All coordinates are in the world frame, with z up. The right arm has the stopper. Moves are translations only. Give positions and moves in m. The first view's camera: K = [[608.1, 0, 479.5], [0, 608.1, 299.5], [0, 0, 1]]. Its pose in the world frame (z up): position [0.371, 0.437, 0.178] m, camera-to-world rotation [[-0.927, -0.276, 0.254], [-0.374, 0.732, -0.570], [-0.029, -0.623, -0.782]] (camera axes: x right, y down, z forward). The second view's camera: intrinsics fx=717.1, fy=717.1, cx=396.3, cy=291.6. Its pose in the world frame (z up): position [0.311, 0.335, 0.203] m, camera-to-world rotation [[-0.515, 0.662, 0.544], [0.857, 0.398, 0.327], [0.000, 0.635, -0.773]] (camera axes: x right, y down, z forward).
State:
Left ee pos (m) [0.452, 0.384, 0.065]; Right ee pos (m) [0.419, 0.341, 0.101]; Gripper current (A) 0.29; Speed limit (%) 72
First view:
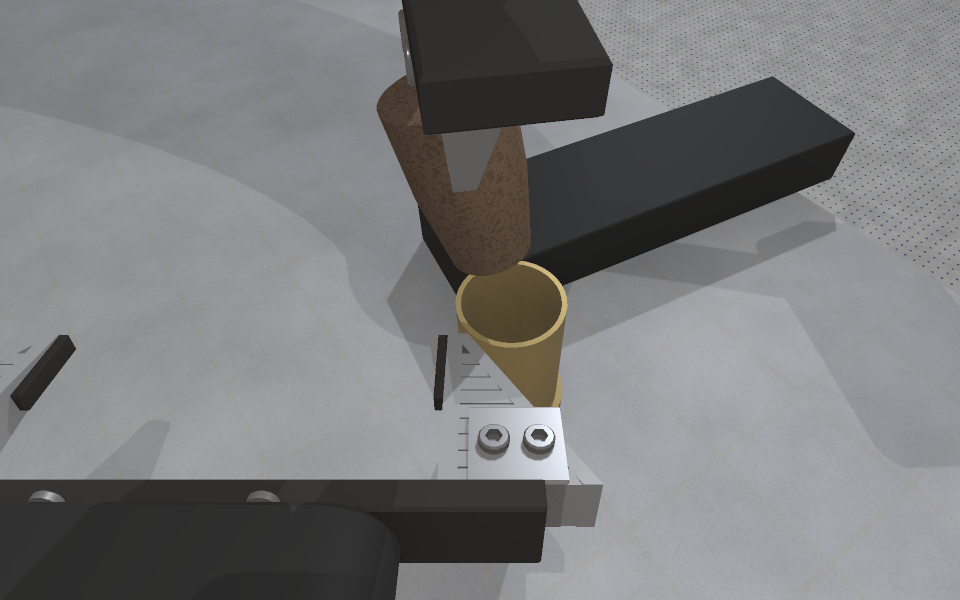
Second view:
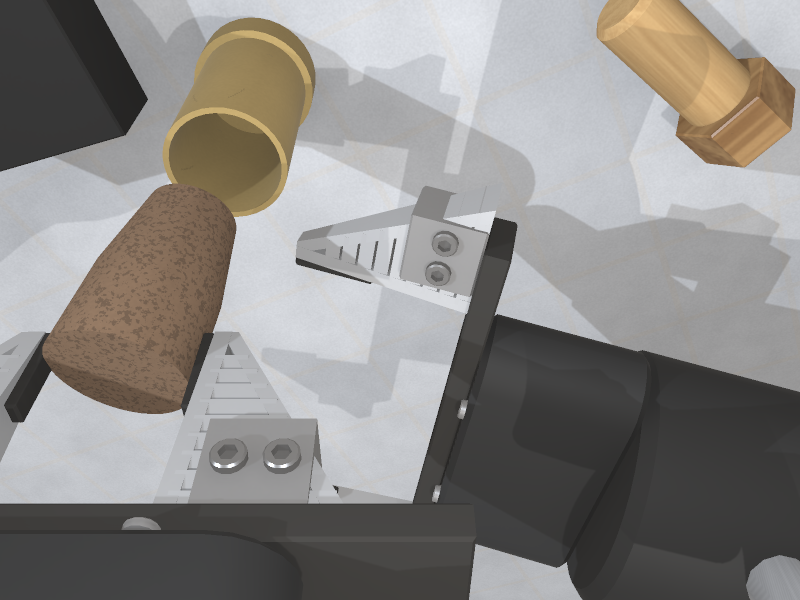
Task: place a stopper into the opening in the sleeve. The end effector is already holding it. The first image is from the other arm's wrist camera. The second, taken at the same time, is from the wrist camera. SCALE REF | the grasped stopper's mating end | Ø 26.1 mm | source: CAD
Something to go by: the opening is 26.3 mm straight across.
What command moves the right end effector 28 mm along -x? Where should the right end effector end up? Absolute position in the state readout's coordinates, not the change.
[0.391, 0.341, 0.101]
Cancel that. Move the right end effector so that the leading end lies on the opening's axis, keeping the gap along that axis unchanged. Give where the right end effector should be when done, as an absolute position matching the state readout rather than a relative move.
[0.413, 0.343, 0.101]
